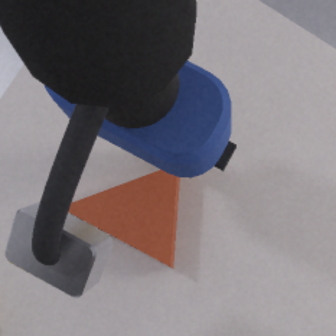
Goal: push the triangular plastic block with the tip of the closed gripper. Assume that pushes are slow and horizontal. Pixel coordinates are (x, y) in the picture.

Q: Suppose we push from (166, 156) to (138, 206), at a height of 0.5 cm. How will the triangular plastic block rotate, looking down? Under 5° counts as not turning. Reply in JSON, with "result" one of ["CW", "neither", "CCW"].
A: {"result": "CW"}
